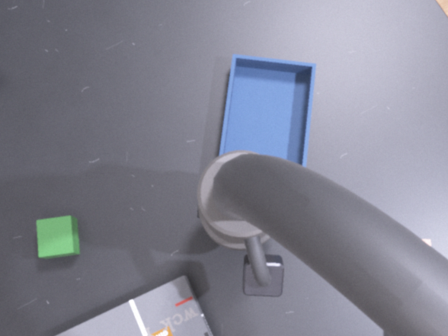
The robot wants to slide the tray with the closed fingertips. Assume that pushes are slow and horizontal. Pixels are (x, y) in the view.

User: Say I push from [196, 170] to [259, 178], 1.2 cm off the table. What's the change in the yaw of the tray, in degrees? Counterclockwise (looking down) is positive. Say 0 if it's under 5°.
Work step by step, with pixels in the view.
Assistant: In the view, it goes mostly right.
The center of mass is at [266, 126].
The push's line passes below the center of mass.
Pushing right, below the center of mass, turns it counterclockwise.
Answer: 26
